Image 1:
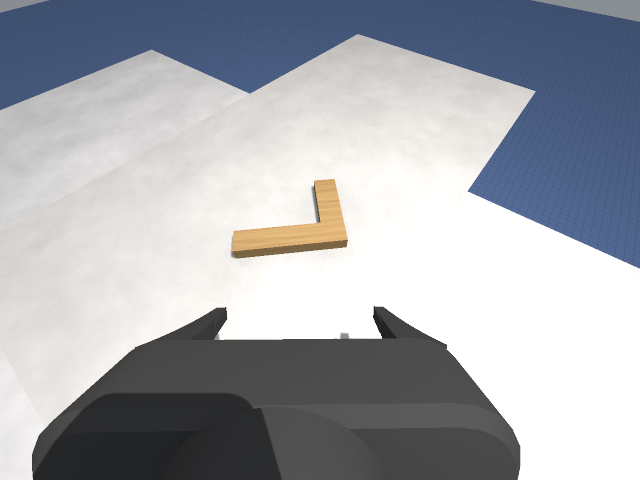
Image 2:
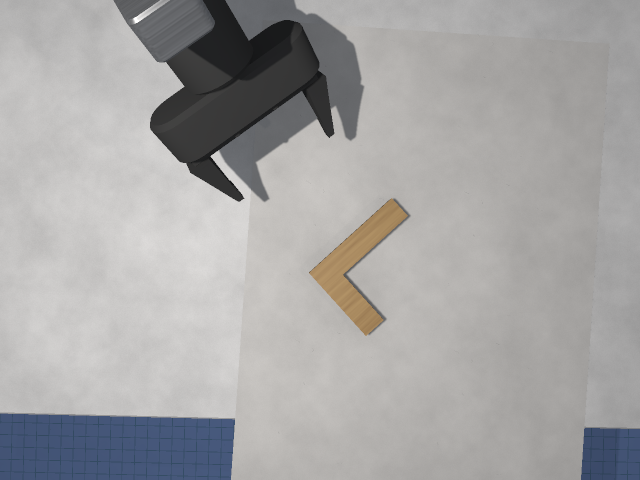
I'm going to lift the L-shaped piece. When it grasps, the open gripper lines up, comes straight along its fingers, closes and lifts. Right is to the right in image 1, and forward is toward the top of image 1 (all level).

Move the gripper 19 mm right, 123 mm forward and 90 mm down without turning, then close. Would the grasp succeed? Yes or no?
No
